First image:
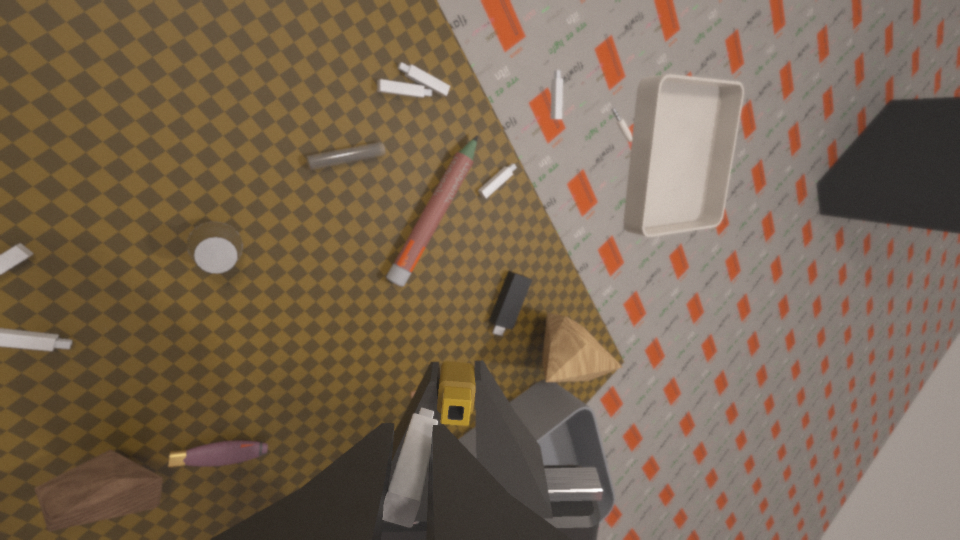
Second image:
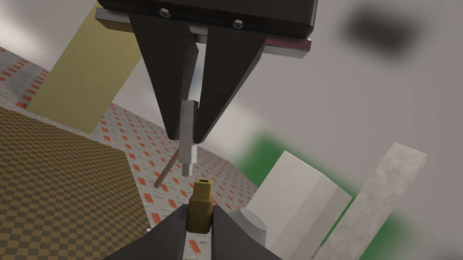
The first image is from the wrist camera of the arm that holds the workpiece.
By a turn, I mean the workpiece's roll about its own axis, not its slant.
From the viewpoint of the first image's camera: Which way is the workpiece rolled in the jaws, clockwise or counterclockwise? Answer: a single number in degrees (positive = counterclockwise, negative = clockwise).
-11.6

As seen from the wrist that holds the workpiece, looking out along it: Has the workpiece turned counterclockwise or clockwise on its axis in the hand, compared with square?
clockwise

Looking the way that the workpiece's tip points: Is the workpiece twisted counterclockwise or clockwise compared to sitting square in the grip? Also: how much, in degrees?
clockwise, 11.6°

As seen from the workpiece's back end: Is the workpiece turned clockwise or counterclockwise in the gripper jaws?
clockwise
